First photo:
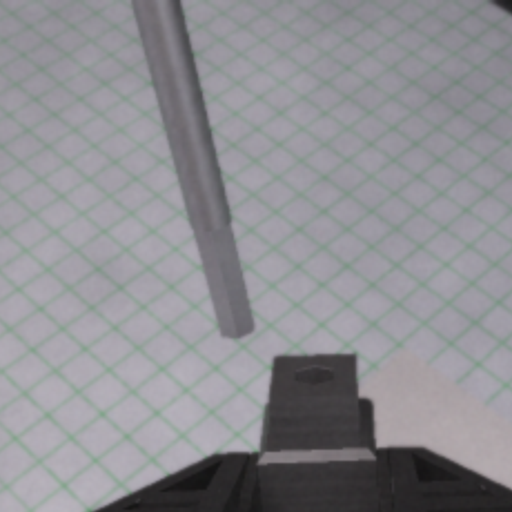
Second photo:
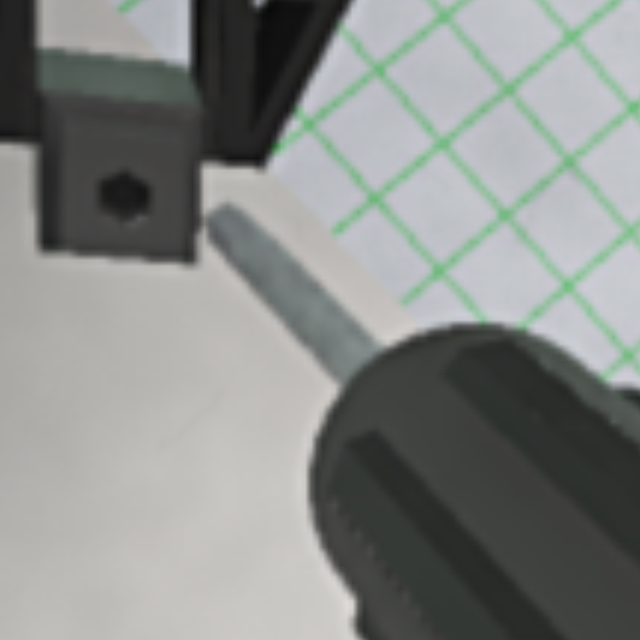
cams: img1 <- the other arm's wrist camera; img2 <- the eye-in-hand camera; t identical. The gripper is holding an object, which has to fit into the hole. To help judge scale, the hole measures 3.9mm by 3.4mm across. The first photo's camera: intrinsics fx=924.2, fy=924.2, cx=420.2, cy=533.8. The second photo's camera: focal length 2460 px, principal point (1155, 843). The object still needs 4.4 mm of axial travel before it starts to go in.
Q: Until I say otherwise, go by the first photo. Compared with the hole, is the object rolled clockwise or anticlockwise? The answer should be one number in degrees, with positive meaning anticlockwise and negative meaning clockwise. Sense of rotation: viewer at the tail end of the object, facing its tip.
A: 5
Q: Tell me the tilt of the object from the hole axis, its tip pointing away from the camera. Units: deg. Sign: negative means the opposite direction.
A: 2
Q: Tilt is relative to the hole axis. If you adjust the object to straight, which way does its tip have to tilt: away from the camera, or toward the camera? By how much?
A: Toward the camera, 2 degrees
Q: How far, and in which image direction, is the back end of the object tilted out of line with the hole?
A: 6° to the left
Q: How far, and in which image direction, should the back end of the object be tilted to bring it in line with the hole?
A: 6° to the right
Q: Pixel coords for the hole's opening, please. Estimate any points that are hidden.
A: (314, 374)
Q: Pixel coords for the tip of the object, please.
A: (238, 331)
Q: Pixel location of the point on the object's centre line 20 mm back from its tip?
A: (179, 97)
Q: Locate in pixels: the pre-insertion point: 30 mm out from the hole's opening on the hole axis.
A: (287, 11)
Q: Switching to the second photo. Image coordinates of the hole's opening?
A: (124, 198)
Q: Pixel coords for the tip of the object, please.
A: (227, 226)
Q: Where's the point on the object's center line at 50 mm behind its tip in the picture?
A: (408, 414)
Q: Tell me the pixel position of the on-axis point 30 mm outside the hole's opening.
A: (148, 311)
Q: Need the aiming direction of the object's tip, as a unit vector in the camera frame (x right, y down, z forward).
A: [-0.49, -0.40, 0.77]
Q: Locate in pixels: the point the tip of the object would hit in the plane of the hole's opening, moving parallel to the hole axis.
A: (222, 211)
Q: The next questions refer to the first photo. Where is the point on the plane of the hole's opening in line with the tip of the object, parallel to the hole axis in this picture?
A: (243, 375)
